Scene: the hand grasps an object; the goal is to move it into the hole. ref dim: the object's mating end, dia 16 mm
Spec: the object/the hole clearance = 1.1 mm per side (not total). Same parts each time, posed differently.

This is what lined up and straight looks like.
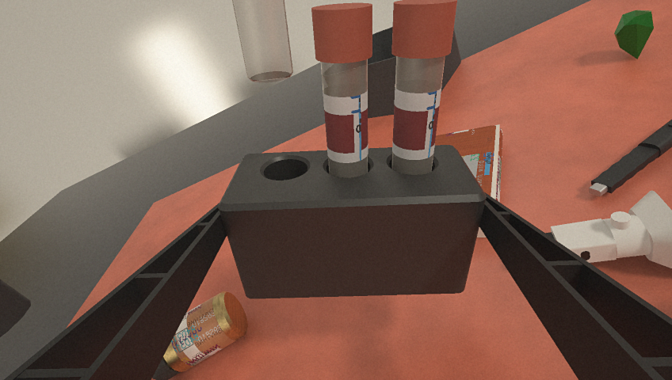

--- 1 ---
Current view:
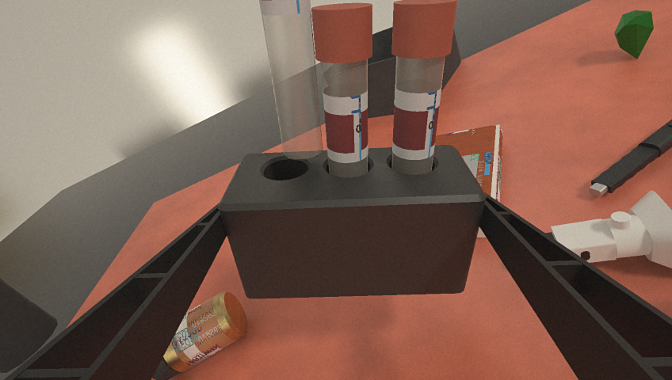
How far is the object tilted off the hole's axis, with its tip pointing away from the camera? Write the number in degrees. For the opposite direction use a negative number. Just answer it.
0

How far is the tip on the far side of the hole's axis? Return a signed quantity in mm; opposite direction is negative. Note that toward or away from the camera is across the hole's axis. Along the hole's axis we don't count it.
+1.1

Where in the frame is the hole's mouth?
(285, 167)

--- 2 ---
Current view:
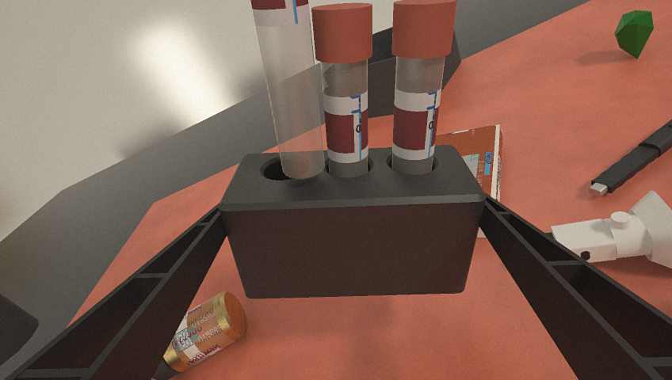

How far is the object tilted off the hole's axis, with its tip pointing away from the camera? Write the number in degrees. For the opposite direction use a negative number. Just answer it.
+1

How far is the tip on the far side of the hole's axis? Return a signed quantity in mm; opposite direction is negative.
-11.1

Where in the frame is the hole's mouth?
(285, 167)

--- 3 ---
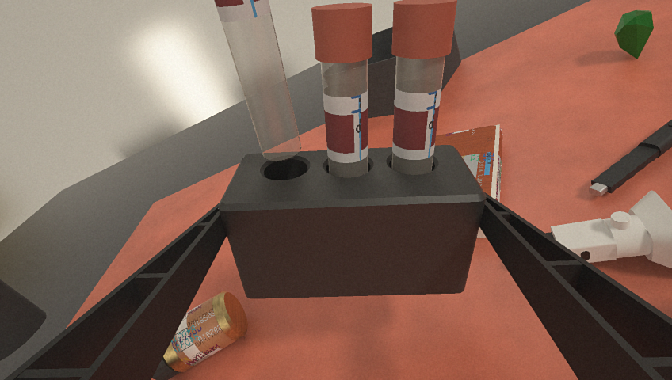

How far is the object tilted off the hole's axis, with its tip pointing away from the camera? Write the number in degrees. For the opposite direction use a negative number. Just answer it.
+3

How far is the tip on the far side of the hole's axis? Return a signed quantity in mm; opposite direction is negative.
+2.9

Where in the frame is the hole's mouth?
(285, 167)

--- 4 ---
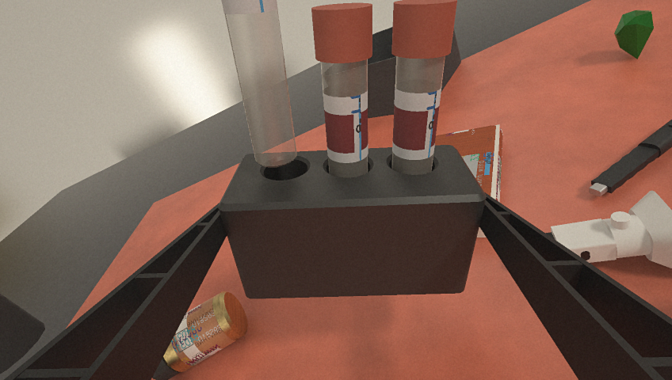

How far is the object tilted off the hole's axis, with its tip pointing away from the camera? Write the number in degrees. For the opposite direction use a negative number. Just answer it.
0

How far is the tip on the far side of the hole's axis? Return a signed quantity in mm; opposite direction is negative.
-4.3

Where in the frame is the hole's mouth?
(285, 167)

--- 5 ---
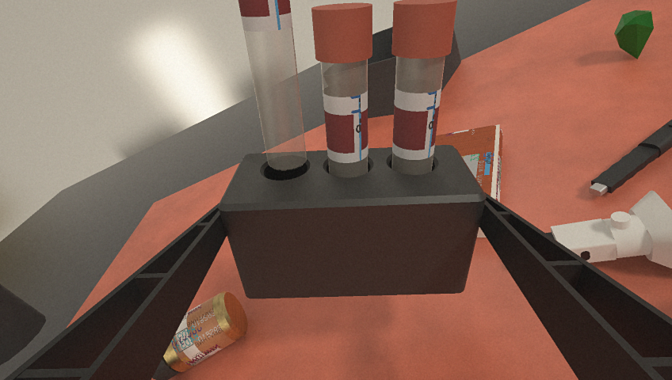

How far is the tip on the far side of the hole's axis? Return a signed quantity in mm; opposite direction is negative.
+2.0

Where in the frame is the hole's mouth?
(285, 167)

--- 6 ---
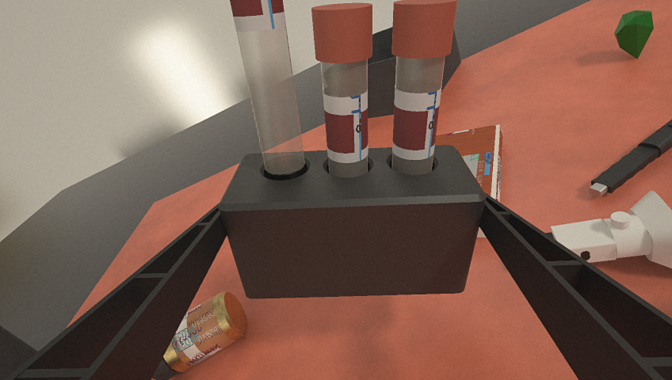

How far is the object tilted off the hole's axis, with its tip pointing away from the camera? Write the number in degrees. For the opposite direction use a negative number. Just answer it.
-2

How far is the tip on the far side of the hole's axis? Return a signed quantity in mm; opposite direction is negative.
-2.5

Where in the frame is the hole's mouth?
(285, 167)

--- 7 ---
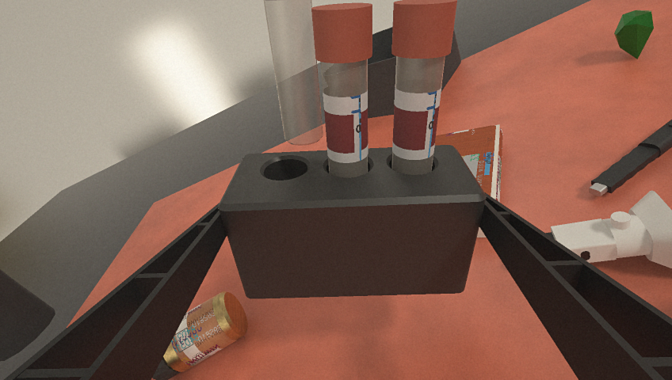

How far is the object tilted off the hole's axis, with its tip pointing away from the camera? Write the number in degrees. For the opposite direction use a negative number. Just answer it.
0

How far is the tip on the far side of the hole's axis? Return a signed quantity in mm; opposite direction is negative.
+7.1

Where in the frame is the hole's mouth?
(285, 167)
